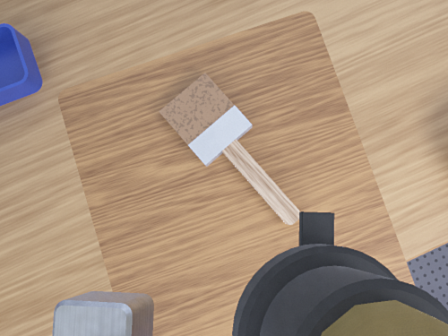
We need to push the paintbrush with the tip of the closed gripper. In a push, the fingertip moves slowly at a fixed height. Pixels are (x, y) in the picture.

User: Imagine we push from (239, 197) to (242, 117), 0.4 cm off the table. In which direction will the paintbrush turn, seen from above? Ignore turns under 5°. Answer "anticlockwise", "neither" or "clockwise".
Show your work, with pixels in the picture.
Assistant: In the picture, it goes mostly up.
The center of mass is at (225, 140).
The push's line passes right of the center of mass.
Pushing up, right of the center of mass, turns it counterclockwise.
Answer: anticlockwise
